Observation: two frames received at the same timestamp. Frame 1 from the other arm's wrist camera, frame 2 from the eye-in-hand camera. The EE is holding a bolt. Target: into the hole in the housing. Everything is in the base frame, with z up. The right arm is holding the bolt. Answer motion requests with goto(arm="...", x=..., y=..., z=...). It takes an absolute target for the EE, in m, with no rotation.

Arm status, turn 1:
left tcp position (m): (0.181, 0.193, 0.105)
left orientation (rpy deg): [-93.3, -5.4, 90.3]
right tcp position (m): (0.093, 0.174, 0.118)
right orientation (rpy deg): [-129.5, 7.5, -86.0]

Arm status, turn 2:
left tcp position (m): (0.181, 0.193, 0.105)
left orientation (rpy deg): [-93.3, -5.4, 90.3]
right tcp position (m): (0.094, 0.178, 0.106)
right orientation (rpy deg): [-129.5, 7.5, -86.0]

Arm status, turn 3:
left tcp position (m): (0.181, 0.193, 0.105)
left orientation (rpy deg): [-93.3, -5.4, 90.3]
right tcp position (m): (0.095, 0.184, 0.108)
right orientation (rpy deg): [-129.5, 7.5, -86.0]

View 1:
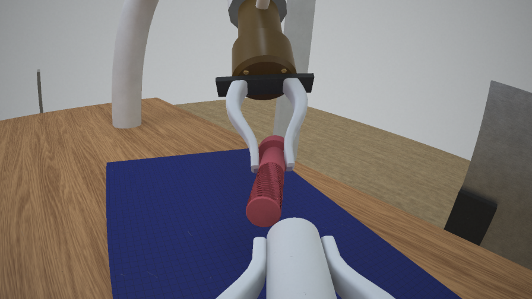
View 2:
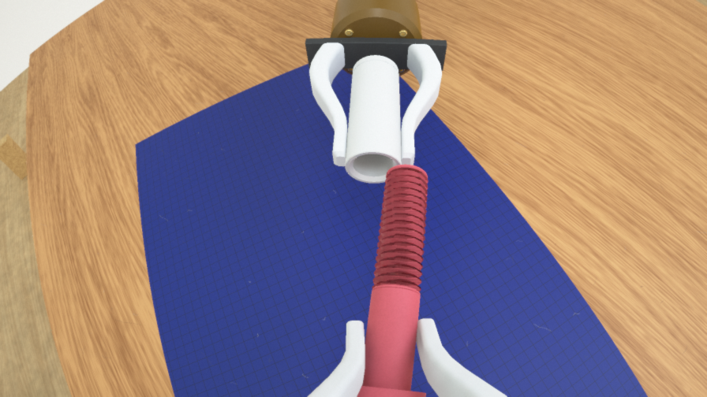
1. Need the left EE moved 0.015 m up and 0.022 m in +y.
goto(arm="left", x=0.181, y=0.215, z=0.120)
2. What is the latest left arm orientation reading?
[-93.3, -5.4, 90.3]
